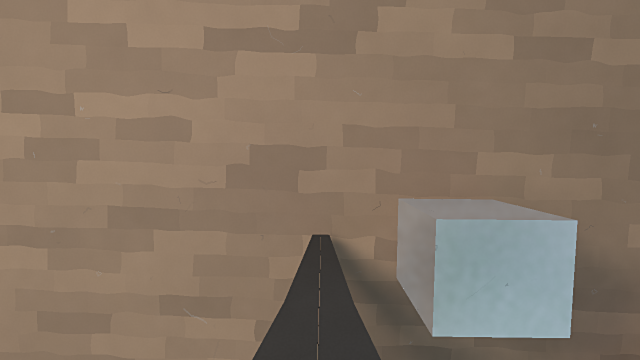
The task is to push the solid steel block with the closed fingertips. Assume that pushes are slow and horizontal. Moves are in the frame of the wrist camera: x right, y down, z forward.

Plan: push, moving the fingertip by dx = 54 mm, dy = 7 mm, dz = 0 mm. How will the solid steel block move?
It slides, and turns counterclockwise by about 30° (seen from above).

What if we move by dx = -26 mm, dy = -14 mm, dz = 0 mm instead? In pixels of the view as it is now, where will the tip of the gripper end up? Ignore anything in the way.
(273, 213)

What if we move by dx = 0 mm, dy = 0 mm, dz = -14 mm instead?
(320, 245)

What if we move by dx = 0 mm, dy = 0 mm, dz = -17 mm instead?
(320, 246)
